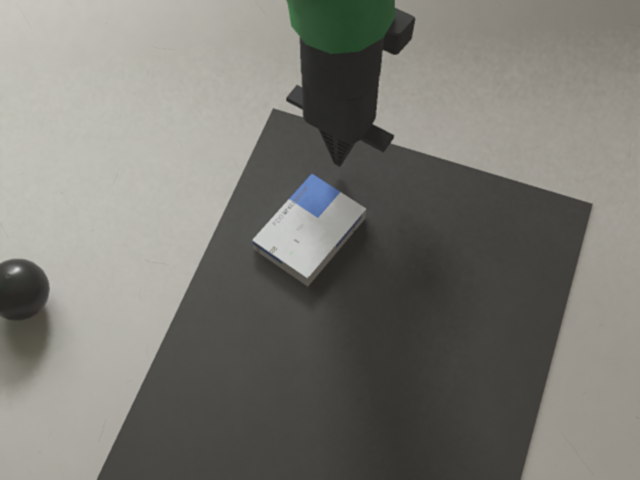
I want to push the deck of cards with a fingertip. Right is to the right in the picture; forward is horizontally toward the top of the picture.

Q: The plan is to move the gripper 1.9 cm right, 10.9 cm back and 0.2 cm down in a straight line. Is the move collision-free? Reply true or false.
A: false
